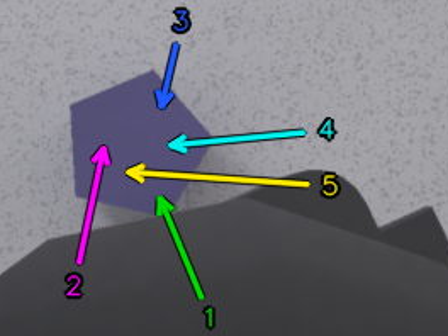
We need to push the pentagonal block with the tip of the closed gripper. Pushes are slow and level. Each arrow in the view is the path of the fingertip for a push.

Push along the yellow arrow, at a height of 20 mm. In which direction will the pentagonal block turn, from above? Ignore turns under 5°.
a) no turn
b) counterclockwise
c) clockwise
c
